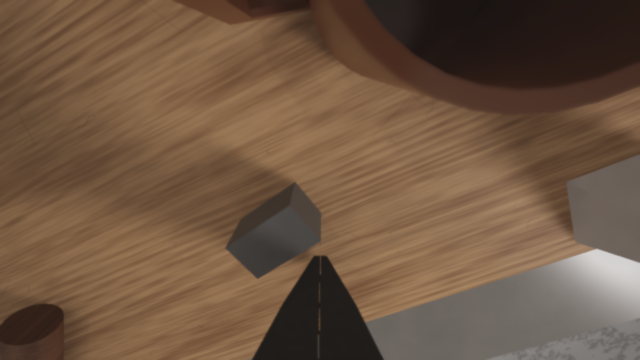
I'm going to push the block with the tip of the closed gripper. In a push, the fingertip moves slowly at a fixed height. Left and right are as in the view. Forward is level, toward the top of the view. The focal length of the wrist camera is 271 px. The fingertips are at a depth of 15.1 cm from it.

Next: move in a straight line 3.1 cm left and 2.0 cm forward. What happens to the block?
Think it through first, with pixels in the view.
The push goes from (320, 265) to (262, 233).
In the view, it goes mostly left.
The center of mass is at (276, 229). Projected to the push's height, it's at (279, 221).
The push's line passes below the center of mass.
Pushing left, below the center of mass, turns it clockwise.
Answer: It slides, and turns clockwise by about 35° (seen from above).
